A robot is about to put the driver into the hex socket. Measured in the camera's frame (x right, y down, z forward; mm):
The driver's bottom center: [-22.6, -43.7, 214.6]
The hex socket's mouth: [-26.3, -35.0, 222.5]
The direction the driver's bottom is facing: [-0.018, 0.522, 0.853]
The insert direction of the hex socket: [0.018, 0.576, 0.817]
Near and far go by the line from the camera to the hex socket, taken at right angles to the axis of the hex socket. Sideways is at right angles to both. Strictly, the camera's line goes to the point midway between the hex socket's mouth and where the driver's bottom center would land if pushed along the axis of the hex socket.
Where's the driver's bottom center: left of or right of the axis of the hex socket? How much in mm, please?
4.3 mm right
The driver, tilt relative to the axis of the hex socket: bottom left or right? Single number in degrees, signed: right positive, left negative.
-1
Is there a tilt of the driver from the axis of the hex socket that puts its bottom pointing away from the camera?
Yes
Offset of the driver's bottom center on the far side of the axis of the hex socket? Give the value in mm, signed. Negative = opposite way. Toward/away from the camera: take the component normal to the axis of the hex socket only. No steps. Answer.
1.9
